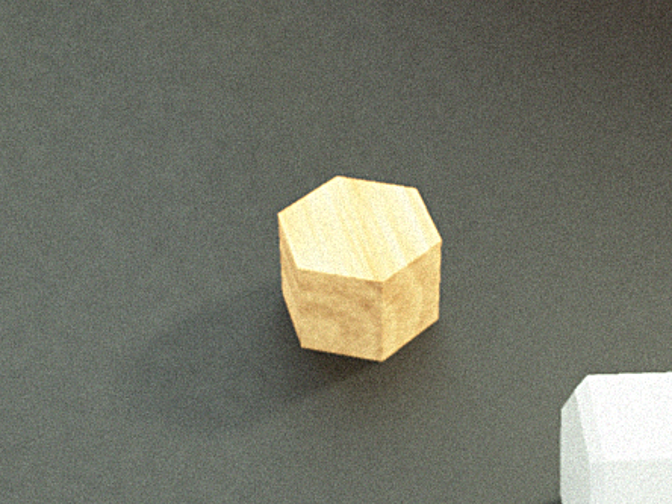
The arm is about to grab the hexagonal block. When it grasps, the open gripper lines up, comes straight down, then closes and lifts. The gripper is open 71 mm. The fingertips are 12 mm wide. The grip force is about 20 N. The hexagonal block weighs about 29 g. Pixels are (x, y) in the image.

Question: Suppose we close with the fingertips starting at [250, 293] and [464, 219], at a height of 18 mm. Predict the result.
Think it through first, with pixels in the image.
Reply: Way in: clear.
The fingers overlap it by 13 mm from their tips.
Width at the pads: 44 mm
Once gripped, the pads press on it about 5° from head-on.
Weight: about 29 g
Center of mass: [359, 267], 2 mm horizontally from the middle of where it's gripped
The pads can hold that.
Answer: It's held firmly, and lifts cleanly.
